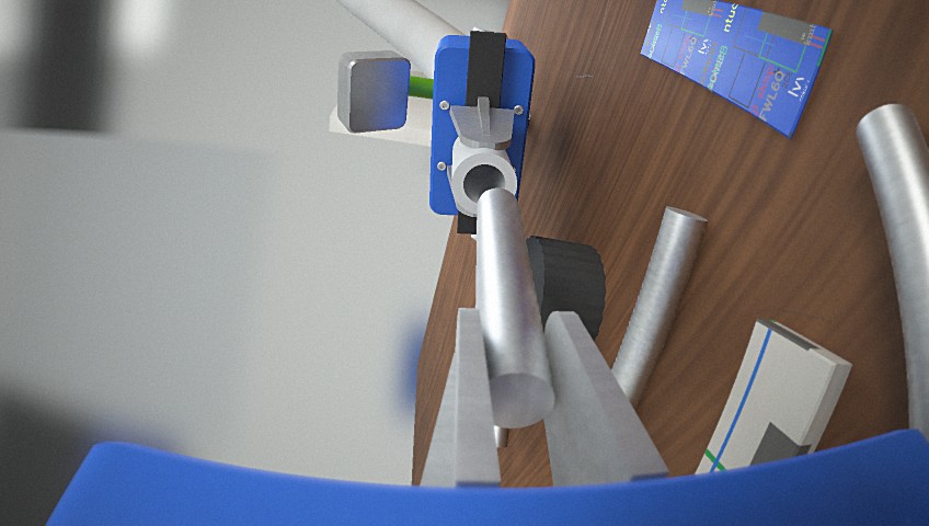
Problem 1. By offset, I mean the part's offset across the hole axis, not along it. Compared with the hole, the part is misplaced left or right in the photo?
Right

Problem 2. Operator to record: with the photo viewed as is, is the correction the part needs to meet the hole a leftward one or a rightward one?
Leftward

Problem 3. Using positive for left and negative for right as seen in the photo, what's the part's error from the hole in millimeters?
-3 mm

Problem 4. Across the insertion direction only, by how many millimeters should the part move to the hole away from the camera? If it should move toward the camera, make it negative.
+1 mm

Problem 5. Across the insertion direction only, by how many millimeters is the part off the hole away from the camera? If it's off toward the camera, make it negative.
-1 mm

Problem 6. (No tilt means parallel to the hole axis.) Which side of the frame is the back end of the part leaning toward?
Left

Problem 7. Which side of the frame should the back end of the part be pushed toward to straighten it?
Right

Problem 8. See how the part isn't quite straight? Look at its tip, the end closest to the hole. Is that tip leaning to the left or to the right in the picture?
Right
